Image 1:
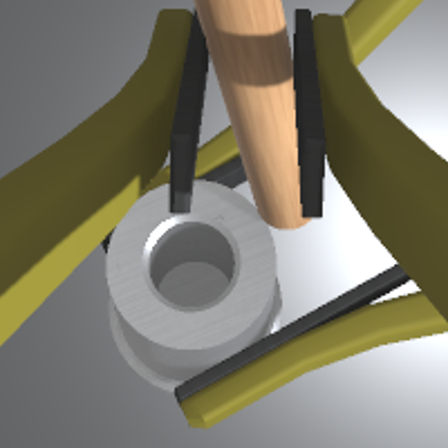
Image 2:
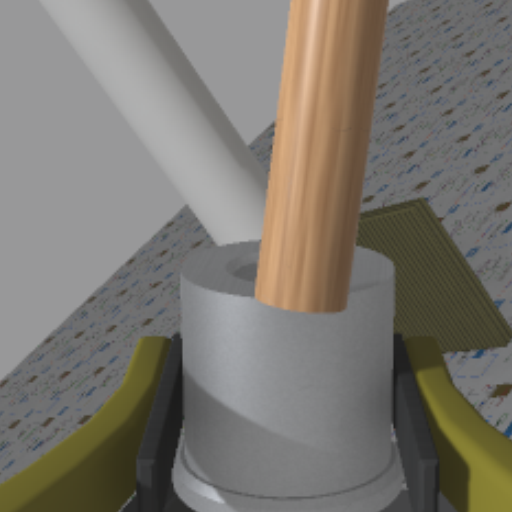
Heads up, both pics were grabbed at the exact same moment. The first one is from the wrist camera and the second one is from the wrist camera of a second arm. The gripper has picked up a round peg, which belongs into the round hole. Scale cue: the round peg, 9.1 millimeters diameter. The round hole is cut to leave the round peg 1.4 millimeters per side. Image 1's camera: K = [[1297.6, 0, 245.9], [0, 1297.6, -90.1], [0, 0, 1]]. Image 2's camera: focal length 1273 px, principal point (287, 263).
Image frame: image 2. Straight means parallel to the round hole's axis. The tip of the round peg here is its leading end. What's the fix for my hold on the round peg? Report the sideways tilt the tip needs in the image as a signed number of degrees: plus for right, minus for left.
7°

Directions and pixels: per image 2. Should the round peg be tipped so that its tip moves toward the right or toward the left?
Its tip should move toward the right.

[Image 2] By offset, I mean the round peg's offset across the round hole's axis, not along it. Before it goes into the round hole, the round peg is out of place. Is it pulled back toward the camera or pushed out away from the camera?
Pulled back

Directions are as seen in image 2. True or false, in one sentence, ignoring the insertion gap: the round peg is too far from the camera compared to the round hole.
False, it is not too far from the camera.

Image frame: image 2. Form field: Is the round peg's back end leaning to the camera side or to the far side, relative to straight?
The back end leans 5° to the far side.

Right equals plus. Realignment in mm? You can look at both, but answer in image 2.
-1.4 mm

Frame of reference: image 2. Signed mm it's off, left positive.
-1.4 mm
